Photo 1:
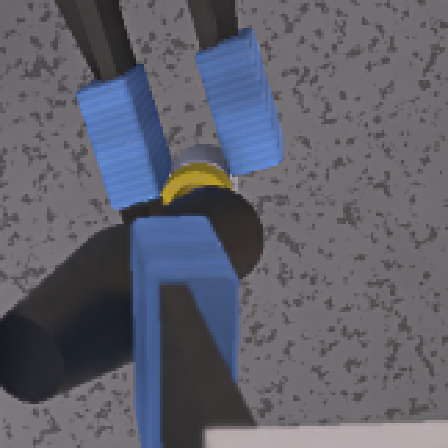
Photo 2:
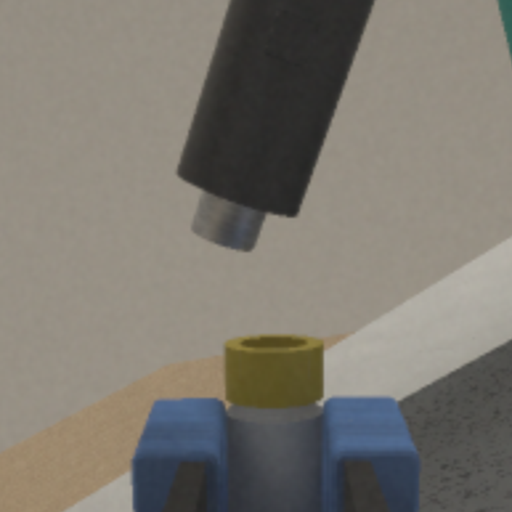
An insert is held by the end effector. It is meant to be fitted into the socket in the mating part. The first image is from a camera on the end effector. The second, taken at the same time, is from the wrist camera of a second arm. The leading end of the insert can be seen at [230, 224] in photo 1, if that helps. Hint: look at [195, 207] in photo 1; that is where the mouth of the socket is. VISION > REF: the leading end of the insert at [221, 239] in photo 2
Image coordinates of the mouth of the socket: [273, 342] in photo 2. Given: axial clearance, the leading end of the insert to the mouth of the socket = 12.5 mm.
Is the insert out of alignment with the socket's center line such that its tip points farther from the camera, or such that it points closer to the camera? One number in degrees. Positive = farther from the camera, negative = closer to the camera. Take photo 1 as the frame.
-4.1

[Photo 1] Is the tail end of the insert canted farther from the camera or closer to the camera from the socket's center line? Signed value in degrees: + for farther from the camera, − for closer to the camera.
+4.1

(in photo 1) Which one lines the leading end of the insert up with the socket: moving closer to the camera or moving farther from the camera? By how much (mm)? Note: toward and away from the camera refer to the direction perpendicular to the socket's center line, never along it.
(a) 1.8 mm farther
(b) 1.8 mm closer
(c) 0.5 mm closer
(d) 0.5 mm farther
a

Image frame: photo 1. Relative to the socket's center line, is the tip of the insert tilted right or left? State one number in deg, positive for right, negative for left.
+20.5

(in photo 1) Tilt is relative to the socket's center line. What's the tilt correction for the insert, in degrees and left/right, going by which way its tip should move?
20.5° left
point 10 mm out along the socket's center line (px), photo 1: [191, 224]
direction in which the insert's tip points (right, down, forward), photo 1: [0.56, -0.31, 0.77]
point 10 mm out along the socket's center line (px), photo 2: [272, 260]
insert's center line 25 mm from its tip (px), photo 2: [292, 28]
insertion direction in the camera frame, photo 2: [0.02, 0.96, 0.27]
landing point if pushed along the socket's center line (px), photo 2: [224, 341]
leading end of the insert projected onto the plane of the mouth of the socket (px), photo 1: [233, 203]
